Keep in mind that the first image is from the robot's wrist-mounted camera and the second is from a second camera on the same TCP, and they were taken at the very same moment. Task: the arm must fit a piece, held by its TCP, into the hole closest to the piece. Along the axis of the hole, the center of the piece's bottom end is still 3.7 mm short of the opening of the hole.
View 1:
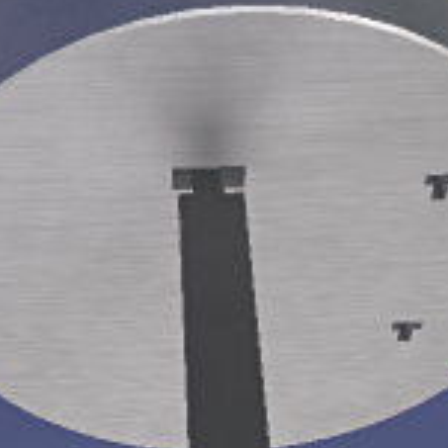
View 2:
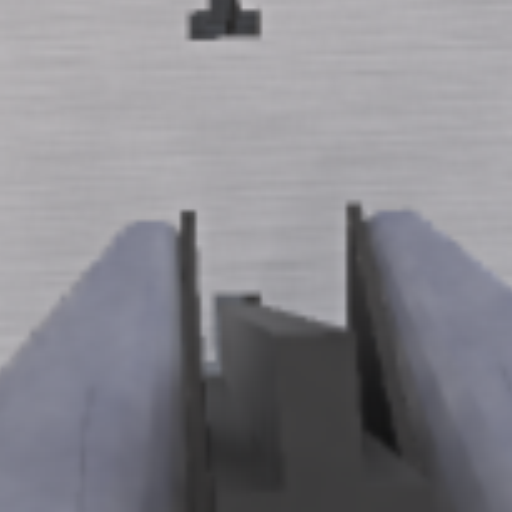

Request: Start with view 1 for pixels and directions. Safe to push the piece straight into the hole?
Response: Yes. It's lined up and straight, so push it straight in.
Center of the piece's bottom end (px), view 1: (211, 216)
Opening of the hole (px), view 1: (208, 194)
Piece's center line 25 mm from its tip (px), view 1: (223, 401)
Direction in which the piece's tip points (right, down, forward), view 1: [-0.06, -0.76, 0.64]
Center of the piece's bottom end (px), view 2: (239, 354)
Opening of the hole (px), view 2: (238, 349)
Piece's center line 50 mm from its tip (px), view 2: (278, 397)
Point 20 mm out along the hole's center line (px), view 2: (249, 361)
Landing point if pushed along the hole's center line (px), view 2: (237, 352)
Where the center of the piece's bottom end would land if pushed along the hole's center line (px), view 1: (209, 192)
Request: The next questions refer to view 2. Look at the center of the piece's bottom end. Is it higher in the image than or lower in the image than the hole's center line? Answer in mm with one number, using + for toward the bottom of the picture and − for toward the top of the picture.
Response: 0
